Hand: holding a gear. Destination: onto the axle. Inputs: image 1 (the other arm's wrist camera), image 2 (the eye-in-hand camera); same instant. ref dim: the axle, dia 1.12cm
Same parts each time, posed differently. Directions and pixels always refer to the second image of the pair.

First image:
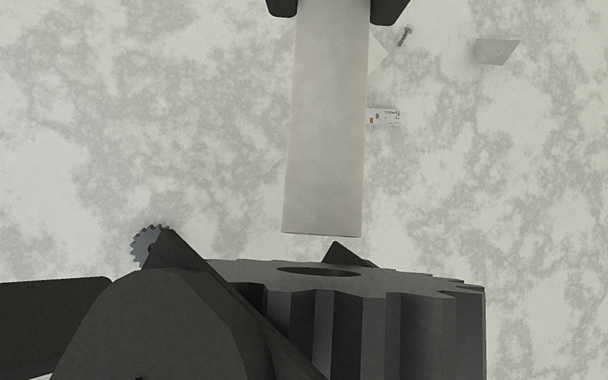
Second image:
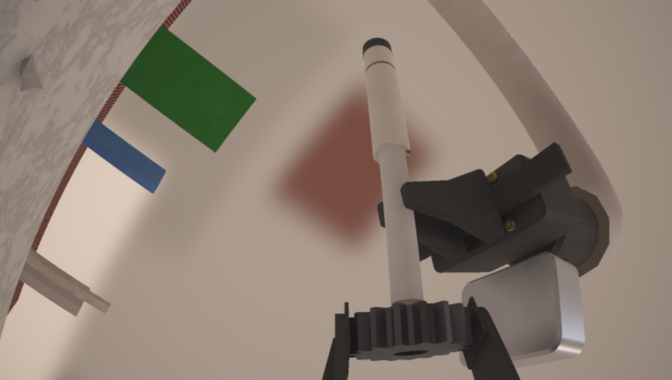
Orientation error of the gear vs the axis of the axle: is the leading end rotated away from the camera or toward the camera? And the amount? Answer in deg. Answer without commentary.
0°
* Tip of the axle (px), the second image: (407, 303)
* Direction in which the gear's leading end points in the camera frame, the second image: [0.00, -0.83, 0.56]

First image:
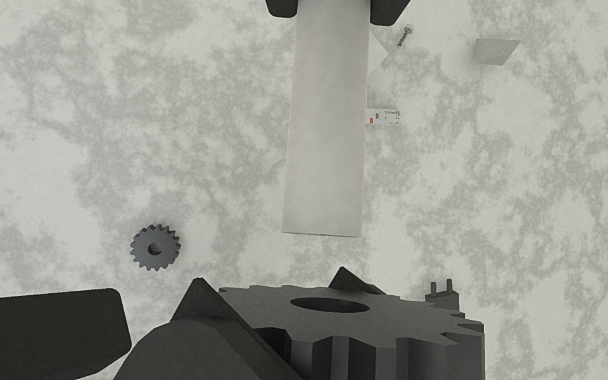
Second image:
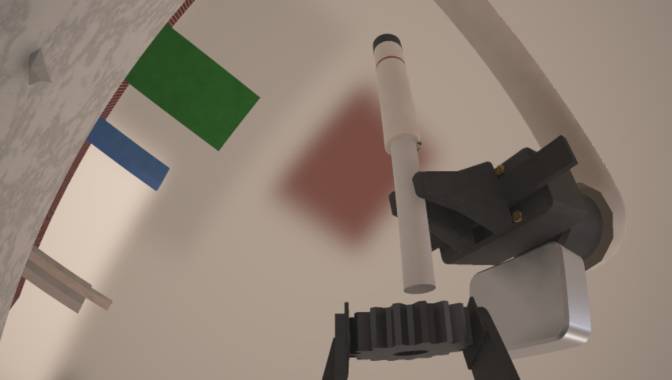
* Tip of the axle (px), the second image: (419, 289)
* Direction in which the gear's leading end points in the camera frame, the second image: [0.00, -0.83, 0.56]

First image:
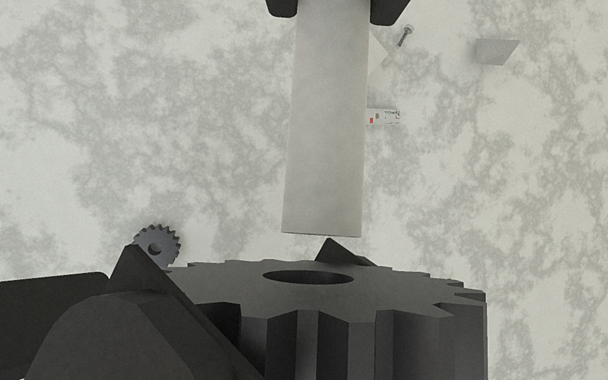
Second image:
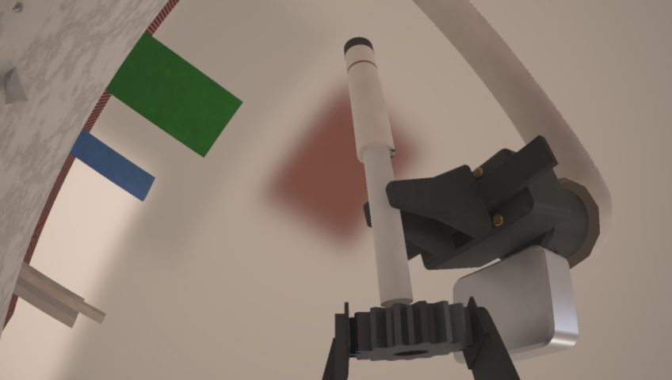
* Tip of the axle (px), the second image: (396, 303)
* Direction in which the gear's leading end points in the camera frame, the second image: [0.00, -0.83, 0.56]

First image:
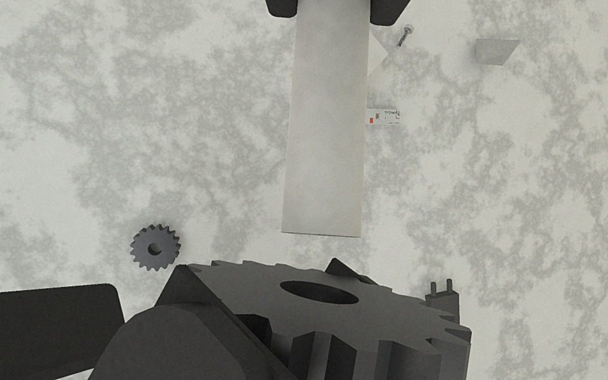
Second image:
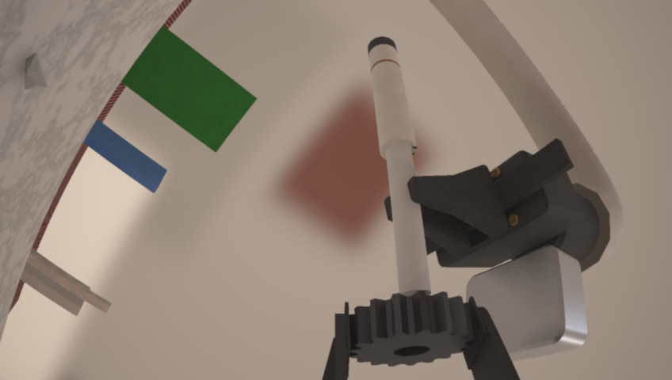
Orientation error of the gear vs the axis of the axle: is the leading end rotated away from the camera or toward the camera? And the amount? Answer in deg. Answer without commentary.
Away, 8°
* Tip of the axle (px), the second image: (415, 294)
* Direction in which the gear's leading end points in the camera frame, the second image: [0.01, -0.75, 0.67]

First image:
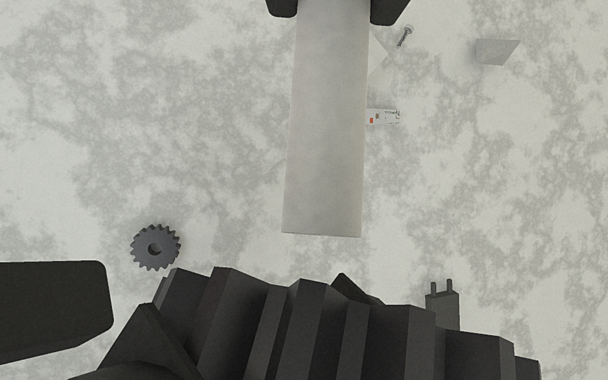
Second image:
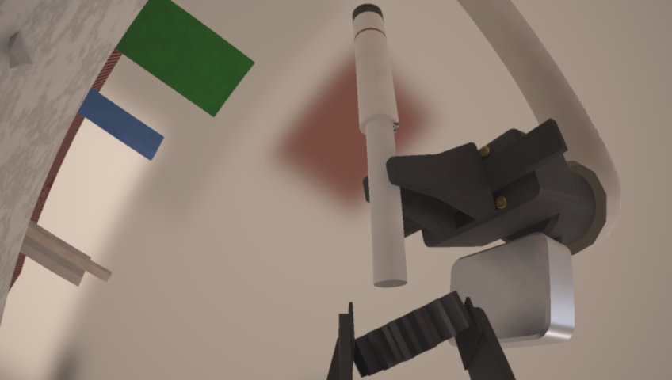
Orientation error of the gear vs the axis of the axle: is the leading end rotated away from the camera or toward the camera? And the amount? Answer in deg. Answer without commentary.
Toward, 5°
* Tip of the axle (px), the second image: (390, 283)
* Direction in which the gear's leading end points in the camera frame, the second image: [-0.39, -0.81, 0.43]
